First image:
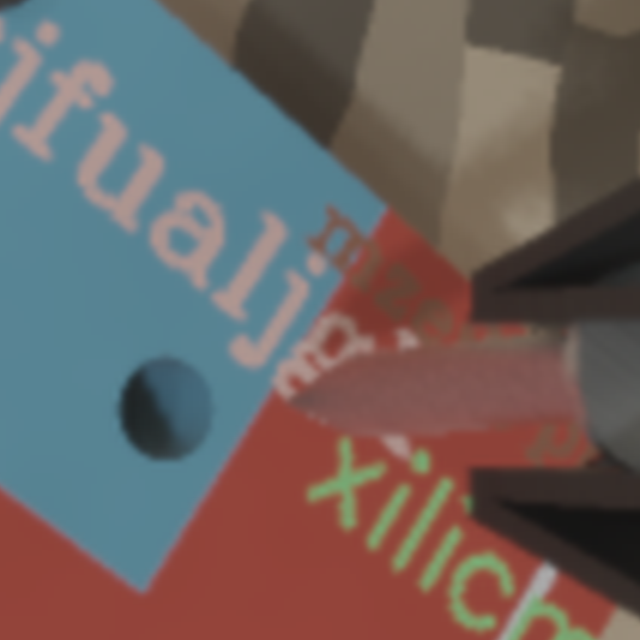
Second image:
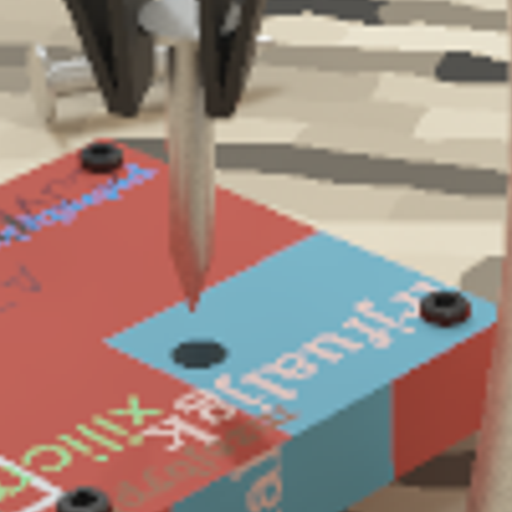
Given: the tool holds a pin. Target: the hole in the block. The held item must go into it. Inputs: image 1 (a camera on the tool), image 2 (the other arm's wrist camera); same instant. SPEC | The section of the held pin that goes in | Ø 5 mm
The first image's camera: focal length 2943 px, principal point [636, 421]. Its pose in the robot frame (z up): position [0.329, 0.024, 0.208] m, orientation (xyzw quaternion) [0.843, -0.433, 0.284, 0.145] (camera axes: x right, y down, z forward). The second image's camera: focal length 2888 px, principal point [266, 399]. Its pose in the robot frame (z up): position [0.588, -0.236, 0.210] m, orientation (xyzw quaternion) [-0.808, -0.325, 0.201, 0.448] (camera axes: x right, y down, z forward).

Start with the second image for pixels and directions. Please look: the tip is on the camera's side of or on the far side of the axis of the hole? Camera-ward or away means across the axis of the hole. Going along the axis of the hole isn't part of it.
camera's side
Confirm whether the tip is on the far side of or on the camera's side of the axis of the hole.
camera's side
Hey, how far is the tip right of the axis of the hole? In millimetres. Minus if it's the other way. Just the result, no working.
-0.4
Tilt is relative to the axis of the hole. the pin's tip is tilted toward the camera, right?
no
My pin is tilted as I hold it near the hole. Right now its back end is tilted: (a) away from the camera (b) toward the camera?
b
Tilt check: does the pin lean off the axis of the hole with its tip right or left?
left
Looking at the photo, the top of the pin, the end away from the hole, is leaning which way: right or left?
right
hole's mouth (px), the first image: [166, 409]
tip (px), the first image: [292, 402]
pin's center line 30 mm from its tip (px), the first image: [597, 374]
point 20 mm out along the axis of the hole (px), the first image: [336, 408]
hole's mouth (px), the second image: [199, 354]
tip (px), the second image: [192, 309]
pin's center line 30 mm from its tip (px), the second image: [190, 63]
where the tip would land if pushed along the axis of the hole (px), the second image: [196, 373]
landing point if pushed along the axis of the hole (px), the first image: [225, 402]
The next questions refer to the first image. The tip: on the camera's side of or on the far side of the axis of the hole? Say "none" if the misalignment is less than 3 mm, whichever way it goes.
far side
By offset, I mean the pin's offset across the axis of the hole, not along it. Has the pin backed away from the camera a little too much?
Yes
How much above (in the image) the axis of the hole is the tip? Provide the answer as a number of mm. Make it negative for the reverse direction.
0.4
